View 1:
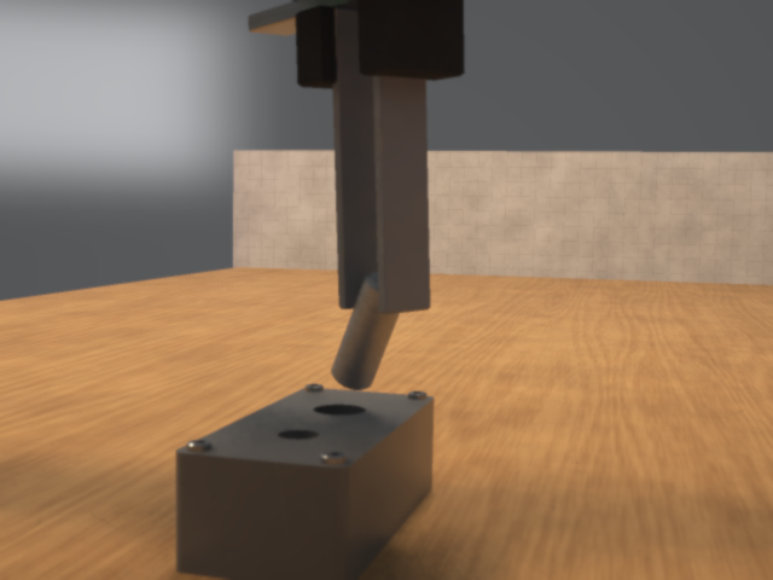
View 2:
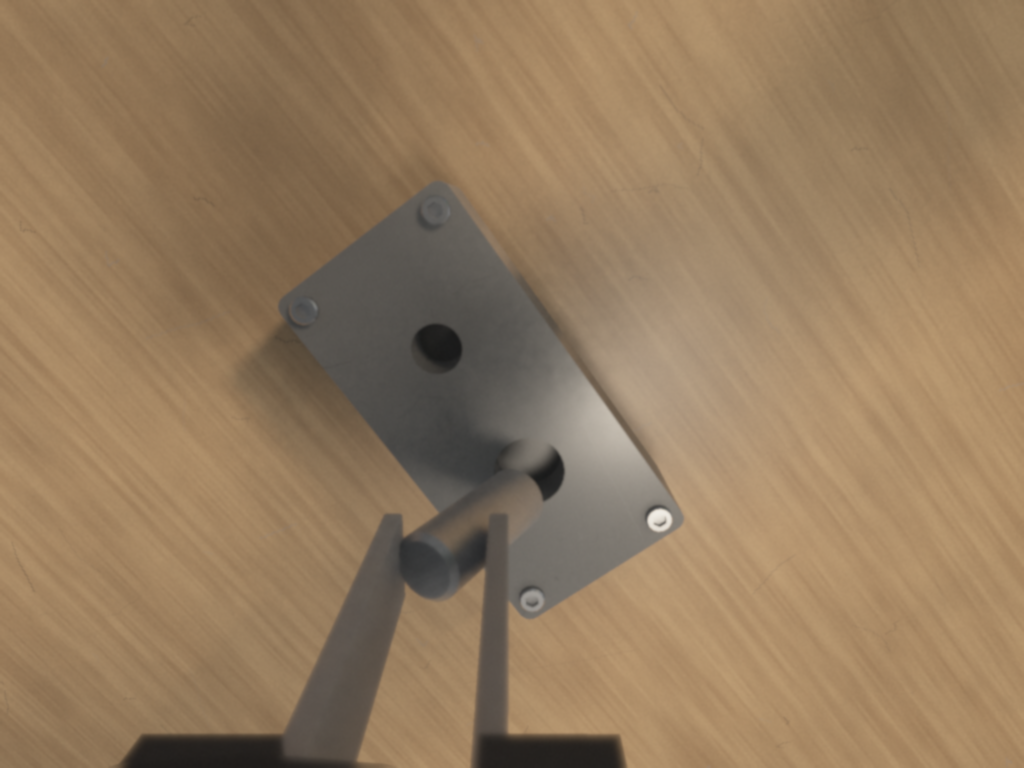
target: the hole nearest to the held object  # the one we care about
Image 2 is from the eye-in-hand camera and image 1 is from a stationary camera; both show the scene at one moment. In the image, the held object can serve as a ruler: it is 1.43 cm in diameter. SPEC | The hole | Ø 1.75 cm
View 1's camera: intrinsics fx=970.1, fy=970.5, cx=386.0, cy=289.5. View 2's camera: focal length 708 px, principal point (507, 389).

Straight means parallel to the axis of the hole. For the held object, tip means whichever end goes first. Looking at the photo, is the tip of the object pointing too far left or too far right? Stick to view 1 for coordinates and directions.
It's pointing too far left.
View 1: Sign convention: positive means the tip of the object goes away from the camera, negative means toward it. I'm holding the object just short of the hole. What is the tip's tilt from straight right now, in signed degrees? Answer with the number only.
22
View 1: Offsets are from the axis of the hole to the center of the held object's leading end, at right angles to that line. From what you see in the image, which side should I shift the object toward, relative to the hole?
The left
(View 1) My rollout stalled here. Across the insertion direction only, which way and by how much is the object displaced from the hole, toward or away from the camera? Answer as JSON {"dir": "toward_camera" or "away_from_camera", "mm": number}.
{"dir": "toward_camera", "mm": 1}
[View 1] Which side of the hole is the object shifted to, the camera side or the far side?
The camera side, 1 mm.
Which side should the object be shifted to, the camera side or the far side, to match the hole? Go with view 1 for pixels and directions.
The far side, 1 mm.
